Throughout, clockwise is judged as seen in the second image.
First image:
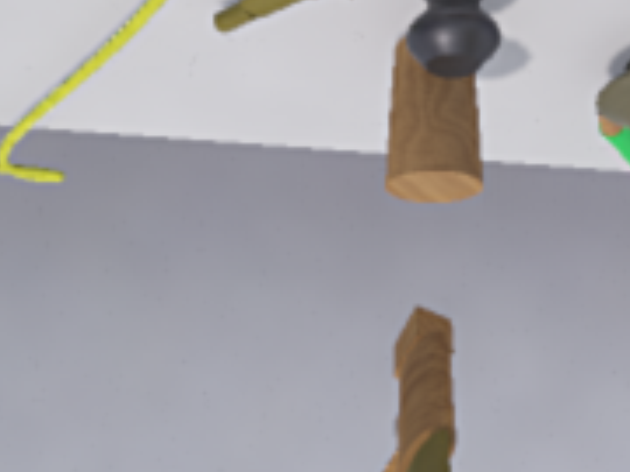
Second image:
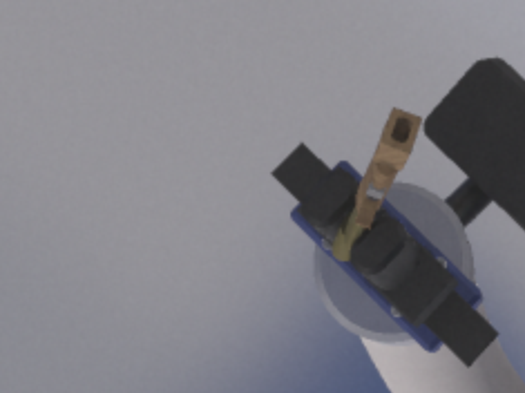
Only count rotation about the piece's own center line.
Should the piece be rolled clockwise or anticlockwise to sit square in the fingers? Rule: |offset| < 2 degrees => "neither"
Clockwise

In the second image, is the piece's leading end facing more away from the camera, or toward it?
Toward

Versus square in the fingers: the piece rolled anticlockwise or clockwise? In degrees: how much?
26 degrees anticlockwise
